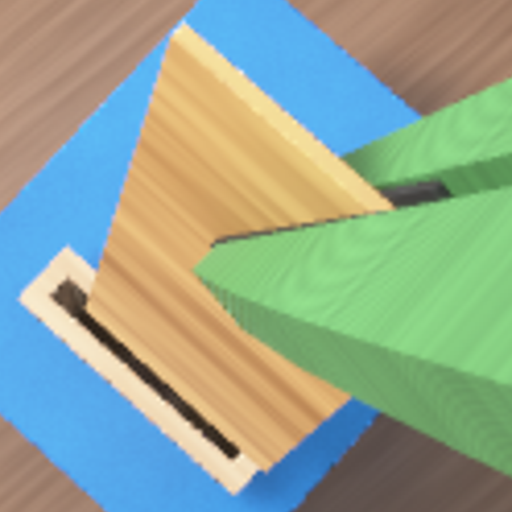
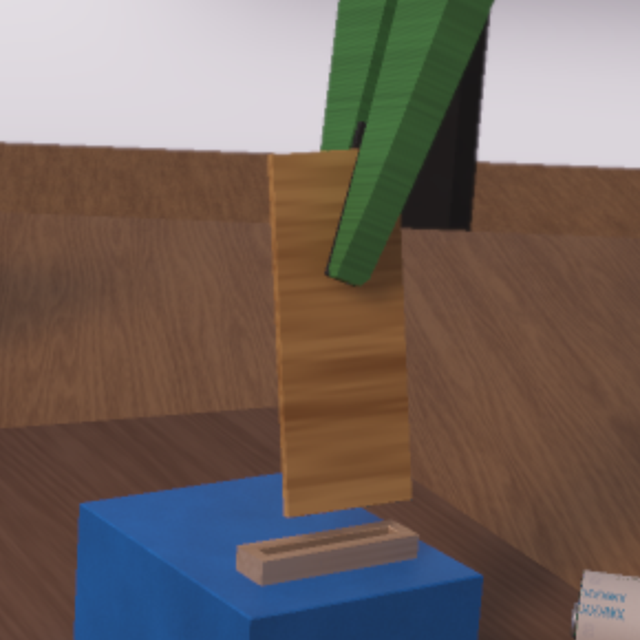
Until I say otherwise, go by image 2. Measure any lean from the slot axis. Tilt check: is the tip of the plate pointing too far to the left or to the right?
right

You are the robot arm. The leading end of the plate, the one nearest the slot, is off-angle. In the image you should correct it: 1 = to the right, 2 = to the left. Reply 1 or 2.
2

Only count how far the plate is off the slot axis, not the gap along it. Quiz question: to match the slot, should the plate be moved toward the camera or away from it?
Toward it

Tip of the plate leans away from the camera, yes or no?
No

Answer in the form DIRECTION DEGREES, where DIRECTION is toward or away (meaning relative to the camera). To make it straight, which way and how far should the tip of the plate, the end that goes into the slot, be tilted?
away 10.3

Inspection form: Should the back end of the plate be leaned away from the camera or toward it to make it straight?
The back end should be leaned 10.3° toward the camera.

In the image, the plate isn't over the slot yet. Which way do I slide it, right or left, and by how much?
Left, 4 mm

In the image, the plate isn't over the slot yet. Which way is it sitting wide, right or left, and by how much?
Right, 4 mm
